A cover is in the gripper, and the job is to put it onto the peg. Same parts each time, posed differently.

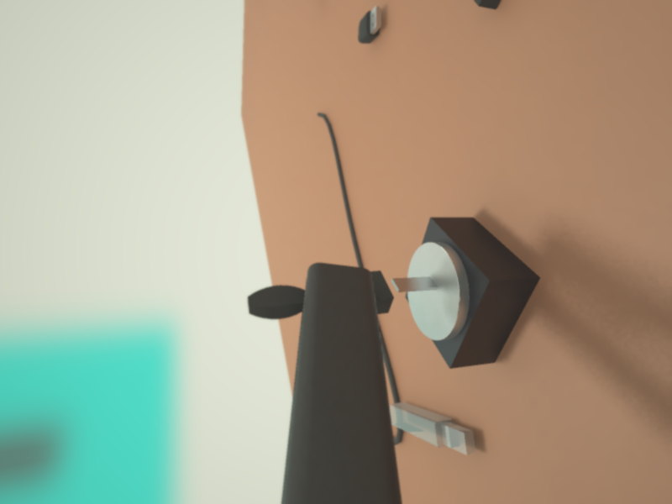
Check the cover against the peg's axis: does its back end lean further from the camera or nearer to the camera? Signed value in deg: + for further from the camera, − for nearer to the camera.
0.3

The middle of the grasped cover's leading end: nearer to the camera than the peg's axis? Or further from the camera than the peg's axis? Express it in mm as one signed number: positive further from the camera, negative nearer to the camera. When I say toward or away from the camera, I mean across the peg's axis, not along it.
-2.6

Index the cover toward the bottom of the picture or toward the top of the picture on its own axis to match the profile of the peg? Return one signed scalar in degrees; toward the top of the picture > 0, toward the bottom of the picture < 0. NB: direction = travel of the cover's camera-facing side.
7.7

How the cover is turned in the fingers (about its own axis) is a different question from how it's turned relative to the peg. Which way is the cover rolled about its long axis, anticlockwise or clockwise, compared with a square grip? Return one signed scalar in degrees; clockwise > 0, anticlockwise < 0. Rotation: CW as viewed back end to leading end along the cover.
7.7
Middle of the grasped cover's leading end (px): (384, 291)
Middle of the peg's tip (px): (394, 285)

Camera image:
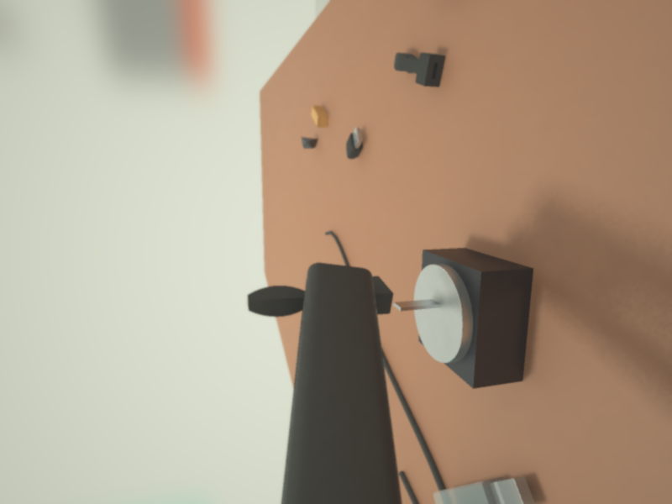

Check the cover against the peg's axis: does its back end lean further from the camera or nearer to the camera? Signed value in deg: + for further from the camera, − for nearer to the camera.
-3.3

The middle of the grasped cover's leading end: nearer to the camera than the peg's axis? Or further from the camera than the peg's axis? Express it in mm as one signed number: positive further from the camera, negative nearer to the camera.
-5.8

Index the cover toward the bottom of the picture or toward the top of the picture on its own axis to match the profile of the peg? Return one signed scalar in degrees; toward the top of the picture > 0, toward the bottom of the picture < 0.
12.7

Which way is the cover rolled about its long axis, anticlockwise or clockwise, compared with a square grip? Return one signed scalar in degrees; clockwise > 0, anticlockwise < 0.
-10.9
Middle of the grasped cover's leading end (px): (384, 294)
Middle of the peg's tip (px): (397, 306)

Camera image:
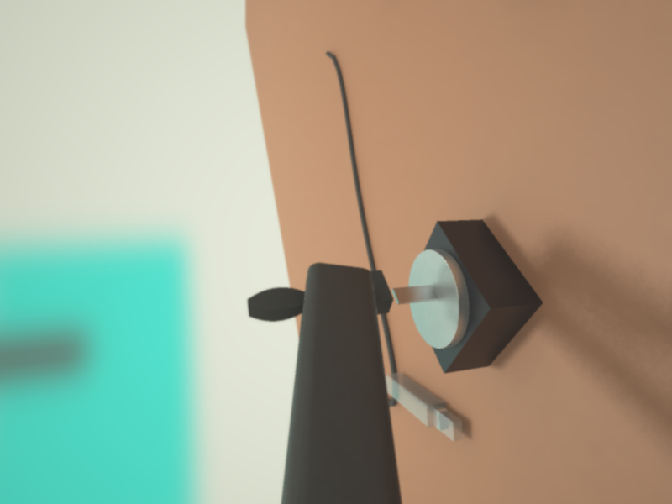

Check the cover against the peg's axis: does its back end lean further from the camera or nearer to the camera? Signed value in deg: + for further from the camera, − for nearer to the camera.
2.1

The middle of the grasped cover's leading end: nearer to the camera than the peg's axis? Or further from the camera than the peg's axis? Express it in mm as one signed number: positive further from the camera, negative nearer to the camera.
-3.1

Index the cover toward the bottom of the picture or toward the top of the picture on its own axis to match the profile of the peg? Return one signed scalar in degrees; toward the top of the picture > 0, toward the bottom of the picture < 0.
0.3

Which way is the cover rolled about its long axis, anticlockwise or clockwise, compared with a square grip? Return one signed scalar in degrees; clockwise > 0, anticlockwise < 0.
11.8
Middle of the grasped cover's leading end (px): (385, 291)
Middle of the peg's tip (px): (395, 296)

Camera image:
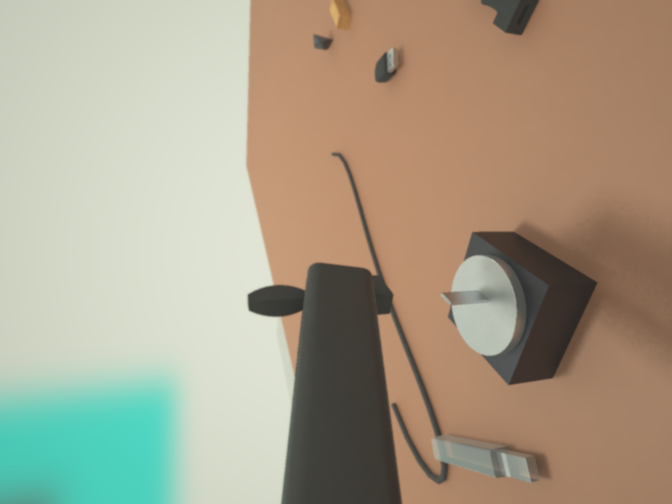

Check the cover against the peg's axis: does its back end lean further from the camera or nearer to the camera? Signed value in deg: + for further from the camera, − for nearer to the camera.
0.0

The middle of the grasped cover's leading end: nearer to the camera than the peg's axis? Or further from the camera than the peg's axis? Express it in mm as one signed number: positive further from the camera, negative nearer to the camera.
5.6

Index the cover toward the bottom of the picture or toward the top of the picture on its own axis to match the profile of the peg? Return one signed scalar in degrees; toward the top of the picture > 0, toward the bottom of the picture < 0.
-0.3

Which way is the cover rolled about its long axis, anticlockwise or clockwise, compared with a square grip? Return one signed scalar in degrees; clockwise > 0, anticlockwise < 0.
-7.5
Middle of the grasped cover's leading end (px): (384, 293)
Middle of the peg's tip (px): (445, 298)
